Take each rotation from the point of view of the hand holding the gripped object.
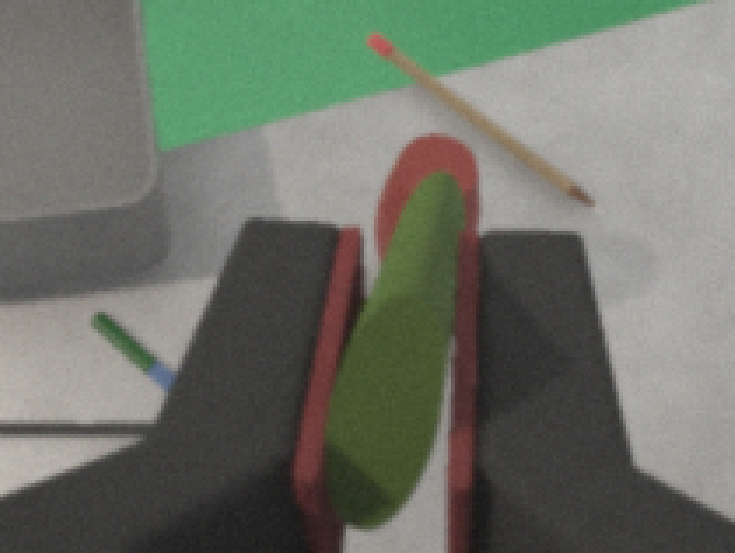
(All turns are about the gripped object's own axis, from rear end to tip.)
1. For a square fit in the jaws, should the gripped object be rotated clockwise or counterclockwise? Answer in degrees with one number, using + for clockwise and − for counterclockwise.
-11.2
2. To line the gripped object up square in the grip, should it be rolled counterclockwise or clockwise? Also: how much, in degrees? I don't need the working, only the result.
11.2 degrees counterclockwise
